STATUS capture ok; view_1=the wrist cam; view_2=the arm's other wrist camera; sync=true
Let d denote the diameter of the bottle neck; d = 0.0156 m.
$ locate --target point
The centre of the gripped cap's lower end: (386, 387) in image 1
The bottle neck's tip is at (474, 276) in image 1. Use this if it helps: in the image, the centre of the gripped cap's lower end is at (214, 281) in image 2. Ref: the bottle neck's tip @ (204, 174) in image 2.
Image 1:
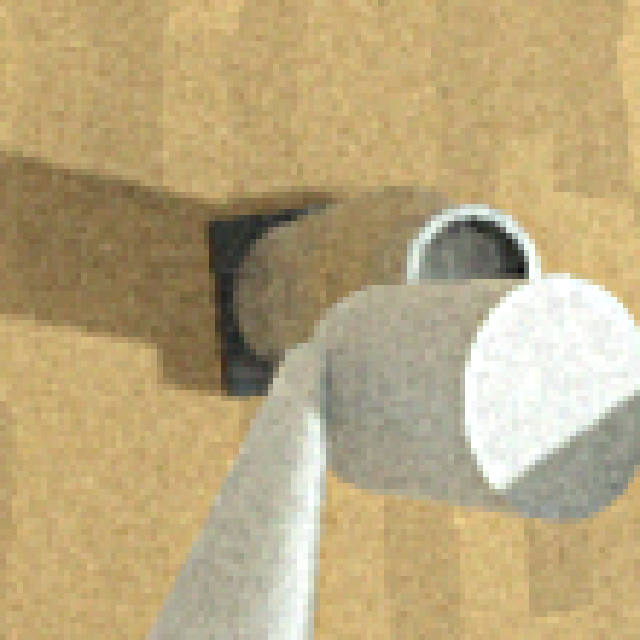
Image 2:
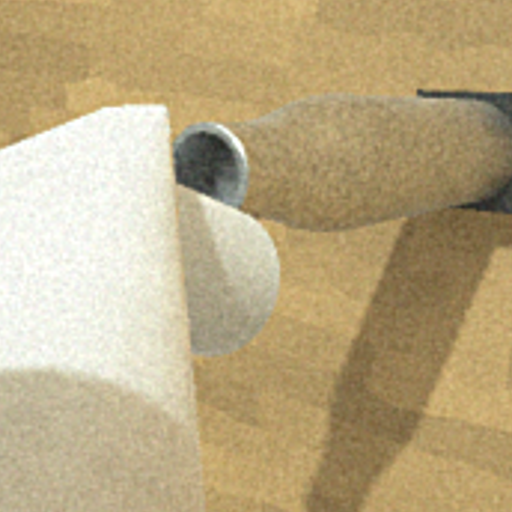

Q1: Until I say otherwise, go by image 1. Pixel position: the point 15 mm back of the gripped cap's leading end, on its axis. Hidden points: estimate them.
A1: (467, 391)
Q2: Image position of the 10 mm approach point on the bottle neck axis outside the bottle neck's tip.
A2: (499, 273)
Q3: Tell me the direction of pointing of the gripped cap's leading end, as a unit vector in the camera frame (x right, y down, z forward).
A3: [-0.52, 0.22, 0.83]
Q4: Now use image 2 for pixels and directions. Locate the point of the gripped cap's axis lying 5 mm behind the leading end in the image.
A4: (194, 275)
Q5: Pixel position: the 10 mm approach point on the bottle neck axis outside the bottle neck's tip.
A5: (160, 178)
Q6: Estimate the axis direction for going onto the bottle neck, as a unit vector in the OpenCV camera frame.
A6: [0.58, -0.08, 0.81]
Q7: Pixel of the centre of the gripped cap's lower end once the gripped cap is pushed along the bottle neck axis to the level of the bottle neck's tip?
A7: (253, 271)
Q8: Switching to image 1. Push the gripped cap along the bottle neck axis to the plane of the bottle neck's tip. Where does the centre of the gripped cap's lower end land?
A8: (367, 384)
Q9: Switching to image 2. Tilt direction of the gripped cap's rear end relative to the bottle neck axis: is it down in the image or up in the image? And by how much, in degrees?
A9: 17 degrees up
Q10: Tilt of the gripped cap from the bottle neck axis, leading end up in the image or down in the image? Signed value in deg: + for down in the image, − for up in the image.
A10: 17
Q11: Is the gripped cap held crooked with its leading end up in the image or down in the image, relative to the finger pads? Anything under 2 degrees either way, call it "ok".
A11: Down
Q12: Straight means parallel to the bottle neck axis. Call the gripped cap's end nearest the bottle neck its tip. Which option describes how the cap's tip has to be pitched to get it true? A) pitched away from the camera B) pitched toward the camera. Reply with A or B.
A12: B
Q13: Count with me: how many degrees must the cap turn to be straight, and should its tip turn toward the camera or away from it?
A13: 7 degrees, toward the camera.
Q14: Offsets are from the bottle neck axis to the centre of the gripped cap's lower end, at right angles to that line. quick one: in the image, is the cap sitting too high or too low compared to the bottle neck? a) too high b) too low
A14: b
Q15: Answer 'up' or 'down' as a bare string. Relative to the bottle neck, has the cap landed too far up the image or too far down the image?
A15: down
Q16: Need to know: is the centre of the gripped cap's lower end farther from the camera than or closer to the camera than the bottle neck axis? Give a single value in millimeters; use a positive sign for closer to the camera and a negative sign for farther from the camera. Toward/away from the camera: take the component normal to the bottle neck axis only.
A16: 5.9
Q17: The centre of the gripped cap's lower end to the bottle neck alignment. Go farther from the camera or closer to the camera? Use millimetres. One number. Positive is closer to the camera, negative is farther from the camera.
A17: -5.9
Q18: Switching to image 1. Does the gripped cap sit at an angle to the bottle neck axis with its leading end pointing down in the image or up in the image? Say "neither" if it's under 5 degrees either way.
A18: neither
